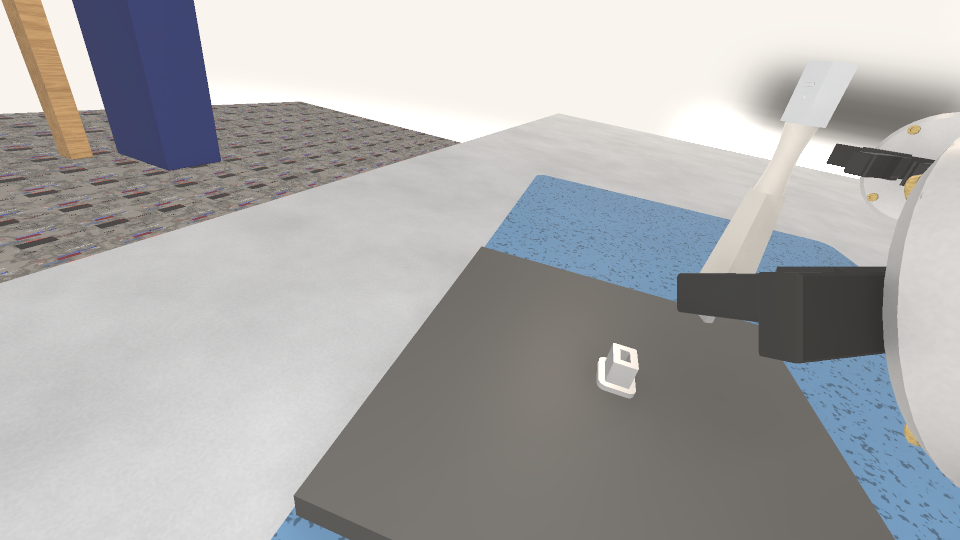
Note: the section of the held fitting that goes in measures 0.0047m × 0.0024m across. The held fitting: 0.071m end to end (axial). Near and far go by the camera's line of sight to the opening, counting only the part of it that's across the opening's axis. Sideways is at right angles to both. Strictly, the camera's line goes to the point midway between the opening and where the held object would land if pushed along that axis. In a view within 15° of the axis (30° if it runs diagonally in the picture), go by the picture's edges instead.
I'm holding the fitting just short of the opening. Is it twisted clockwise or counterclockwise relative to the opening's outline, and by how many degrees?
Counterclockwise, 16 degrees.

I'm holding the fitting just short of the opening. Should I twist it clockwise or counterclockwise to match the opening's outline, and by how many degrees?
Clockwise, 16 degrees.

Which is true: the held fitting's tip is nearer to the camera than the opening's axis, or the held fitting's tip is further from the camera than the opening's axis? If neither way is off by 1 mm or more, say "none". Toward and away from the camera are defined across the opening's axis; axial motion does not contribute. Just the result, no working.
Further

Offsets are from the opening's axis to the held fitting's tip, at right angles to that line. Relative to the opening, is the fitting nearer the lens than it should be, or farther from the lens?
Farther

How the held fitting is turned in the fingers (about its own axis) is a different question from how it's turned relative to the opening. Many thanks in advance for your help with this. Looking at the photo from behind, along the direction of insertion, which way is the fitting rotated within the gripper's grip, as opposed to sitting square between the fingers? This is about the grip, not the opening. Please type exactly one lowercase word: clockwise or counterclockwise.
clockwise

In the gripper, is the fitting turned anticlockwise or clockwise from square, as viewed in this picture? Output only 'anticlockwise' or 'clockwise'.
clockwise

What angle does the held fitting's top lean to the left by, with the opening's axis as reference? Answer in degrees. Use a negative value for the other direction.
2

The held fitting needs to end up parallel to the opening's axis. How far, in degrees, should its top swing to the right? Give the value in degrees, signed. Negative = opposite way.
2

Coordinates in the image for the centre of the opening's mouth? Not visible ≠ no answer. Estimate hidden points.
[625, 355]

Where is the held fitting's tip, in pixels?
[704, 318]

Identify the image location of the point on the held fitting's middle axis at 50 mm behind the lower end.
[784, 158]

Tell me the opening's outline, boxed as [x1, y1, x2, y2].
[620, 349, 630, 362]

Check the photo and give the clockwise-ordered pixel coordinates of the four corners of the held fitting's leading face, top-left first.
[697, 313], [704, 314], [712, 323], [704, 322]

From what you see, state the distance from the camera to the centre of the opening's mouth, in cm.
12.6 cm

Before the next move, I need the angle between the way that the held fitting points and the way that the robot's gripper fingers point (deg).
61 deg

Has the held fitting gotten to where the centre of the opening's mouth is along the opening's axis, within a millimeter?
No

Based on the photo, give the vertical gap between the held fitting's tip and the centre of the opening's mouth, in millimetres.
11.8 mm

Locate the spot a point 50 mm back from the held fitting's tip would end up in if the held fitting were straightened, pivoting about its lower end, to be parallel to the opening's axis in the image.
[794, 160]

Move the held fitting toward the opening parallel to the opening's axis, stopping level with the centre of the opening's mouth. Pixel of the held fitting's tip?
[688, 347]

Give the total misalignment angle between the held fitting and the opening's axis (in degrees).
3 deg
